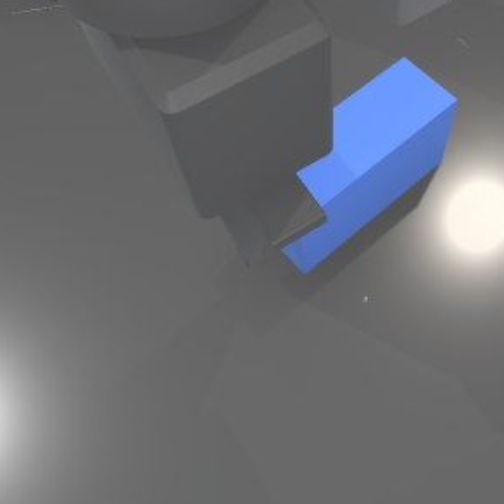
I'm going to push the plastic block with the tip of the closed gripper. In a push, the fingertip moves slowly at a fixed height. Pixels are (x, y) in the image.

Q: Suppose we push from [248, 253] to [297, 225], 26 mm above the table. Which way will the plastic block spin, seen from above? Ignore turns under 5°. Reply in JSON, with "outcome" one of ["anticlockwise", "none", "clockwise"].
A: {"outcome": "none"}
